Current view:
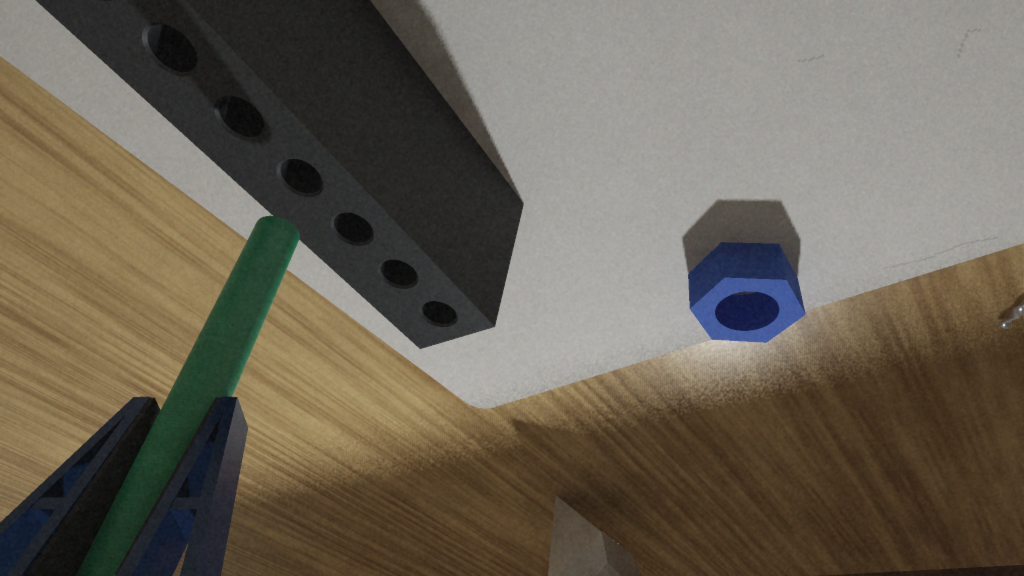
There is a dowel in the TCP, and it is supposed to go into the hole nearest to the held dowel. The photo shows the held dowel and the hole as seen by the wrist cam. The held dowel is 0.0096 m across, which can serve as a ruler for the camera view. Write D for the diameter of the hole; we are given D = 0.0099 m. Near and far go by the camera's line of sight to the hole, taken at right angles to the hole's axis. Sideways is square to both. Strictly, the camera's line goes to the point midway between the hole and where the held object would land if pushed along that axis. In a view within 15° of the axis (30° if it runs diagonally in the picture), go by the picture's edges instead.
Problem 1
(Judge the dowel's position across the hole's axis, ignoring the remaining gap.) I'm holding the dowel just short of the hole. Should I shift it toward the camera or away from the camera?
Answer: I should shift it toward the camera.
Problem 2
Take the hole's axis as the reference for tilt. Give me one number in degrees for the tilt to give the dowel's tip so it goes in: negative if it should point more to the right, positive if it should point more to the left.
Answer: -5°
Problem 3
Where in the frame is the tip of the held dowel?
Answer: (277,232)
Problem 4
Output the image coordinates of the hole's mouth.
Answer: (300,178)
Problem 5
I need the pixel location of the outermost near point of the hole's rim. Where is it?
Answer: (308,165)
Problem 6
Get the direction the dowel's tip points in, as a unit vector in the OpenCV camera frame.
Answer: [0.06, -0.74, 0.67]
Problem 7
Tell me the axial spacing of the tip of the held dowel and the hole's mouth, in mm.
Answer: 14
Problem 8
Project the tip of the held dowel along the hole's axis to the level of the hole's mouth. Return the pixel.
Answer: (303,191)
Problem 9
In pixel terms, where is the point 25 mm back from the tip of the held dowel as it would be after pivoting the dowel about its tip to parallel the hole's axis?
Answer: (223,317)
